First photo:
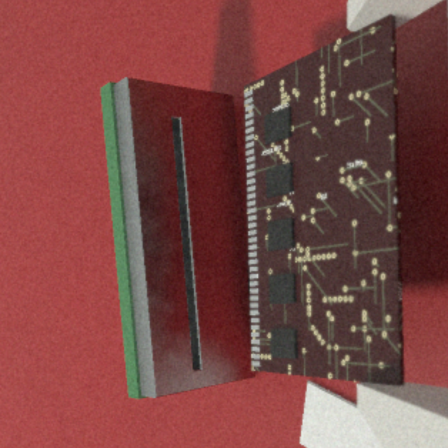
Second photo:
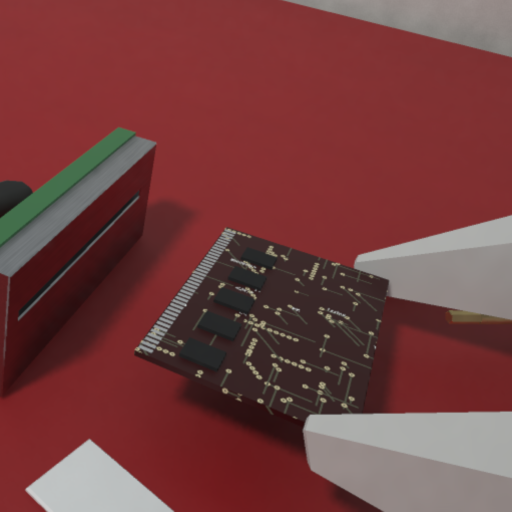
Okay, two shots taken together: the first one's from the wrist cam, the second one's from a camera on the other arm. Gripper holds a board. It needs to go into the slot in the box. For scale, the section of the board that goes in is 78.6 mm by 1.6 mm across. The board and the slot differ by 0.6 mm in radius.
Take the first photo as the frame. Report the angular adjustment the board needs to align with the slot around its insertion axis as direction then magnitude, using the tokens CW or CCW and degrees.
CCW 4
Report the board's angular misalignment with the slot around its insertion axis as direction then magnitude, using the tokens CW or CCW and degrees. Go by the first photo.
CW 4
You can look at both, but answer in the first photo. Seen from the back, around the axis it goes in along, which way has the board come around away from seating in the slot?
Clockwise
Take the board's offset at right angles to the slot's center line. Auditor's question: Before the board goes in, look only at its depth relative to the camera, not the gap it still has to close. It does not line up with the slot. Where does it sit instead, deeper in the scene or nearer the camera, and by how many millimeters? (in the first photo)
Deeper in the scene, 0.8 mm
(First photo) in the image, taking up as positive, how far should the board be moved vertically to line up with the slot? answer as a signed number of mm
-1.5 mm
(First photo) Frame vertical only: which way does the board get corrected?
Toward the bottom
